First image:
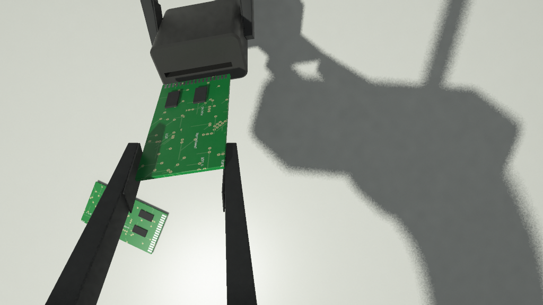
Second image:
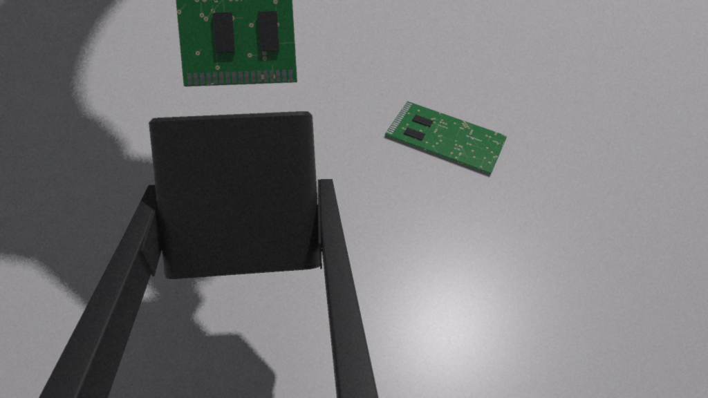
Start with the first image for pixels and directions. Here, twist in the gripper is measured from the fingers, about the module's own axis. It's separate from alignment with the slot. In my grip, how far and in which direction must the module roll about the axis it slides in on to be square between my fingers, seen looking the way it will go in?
12° clockwise
